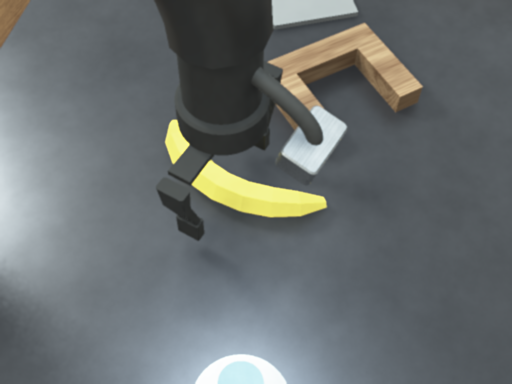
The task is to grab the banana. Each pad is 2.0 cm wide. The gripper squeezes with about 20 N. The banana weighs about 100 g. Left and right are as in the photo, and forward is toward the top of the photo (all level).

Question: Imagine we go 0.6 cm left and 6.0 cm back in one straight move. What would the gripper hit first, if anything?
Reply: The banana
